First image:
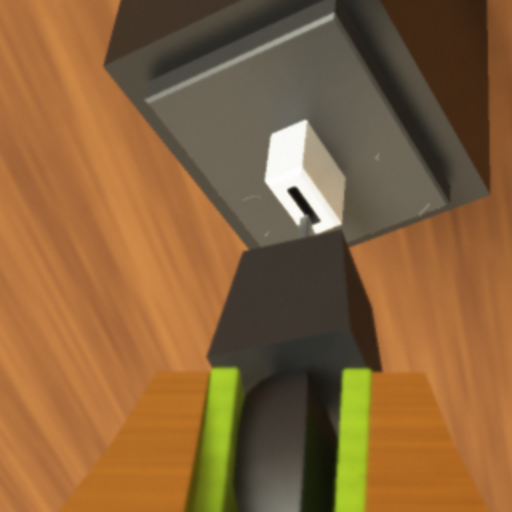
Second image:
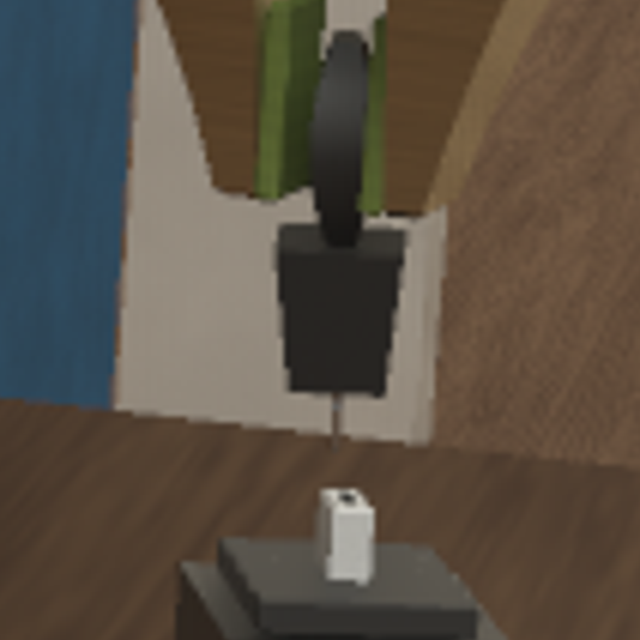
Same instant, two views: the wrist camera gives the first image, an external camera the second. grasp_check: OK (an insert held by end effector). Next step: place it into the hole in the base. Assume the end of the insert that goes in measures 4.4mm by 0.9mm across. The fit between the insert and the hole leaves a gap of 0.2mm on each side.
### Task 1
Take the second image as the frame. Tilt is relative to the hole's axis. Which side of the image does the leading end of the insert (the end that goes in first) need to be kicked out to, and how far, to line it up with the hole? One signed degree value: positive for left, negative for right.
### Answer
2°
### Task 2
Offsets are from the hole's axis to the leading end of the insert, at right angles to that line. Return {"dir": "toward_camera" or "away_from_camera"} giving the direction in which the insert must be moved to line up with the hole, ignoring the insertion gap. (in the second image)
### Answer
{"dir": "away_from_camera"}
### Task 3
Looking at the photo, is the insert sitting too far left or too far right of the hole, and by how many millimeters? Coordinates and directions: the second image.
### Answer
Too far left, 1.3 mm
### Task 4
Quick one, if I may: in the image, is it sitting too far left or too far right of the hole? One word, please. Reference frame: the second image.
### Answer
left
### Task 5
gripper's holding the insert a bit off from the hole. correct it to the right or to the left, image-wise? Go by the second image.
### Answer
to the right
